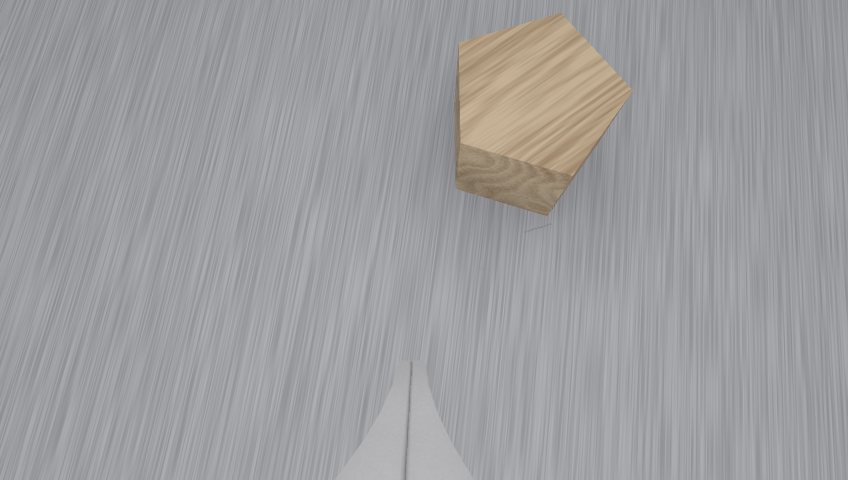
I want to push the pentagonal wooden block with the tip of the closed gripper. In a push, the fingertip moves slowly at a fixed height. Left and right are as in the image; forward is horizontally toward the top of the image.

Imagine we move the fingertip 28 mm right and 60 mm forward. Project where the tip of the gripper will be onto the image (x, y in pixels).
(505, 163)

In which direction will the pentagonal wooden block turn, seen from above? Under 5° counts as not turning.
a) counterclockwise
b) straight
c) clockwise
b

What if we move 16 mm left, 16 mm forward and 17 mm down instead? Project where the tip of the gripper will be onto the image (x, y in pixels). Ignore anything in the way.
(363, 316)

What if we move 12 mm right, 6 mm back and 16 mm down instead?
(454, 387)
